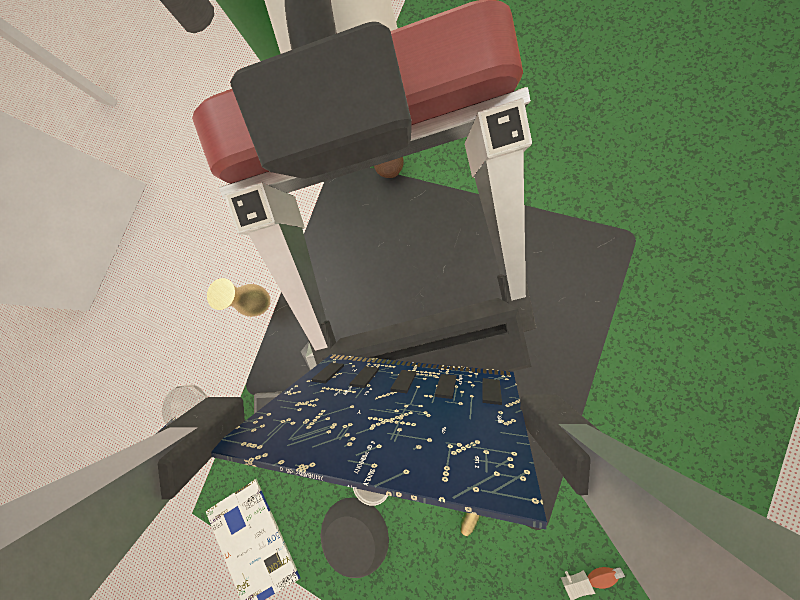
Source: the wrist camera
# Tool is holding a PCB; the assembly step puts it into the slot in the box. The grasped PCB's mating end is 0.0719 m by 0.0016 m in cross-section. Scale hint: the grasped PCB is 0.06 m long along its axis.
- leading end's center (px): (415, 363)
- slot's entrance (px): (416, 350)
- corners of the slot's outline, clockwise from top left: (331, 367), (505, 324), (507, 332), (333, 375)
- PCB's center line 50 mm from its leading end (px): (368, 450)
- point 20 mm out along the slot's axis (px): (416, 368)
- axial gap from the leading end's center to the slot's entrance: 7 mm
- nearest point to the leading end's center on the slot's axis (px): (416, 356)
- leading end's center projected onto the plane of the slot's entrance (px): (415, 357)

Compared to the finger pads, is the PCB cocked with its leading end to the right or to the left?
right

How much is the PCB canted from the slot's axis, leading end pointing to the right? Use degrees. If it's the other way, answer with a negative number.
11.2

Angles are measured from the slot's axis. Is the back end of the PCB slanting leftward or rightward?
It slants leftward.

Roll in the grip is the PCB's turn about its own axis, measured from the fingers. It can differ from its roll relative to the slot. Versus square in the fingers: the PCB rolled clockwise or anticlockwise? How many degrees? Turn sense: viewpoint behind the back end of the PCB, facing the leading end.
anticlockwise, 0.6 degrees

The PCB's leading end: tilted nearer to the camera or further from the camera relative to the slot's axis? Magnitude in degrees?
nearer, 3.8 degrees

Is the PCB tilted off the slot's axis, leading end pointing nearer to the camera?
yes

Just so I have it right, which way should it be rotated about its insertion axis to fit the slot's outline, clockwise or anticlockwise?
Anticlockwise

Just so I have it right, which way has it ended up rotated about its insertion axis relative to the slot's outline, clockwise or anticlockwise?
Clockwise

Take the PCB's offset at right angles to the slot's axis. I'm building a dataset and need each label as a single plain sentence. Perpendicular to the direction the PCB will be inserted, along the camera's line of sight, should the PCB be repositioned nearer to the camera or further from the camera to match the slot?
It should be repositioned nearer to the camera.

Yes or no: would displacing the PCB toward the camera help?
Yes
